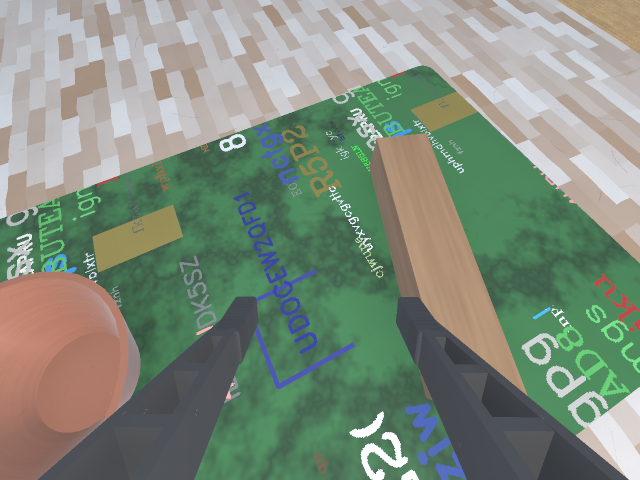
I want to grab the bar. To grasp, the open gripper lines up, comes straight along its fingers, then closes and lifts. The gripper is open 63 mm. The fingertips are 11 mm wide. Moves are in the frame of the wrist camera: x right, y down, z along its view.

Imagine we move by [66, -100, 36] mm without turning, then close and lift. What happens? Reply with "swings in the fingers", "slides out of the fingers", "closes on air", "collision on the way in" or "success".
closes on air
